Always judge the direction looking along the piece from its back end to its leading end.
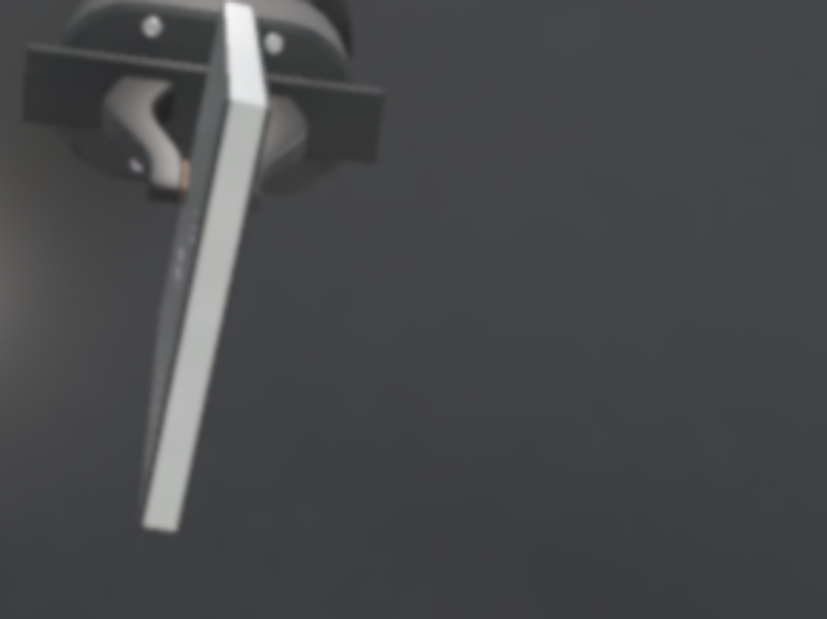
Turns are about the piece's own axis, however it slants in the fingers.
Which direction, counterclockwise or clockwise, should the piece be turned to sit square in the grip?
clockwise
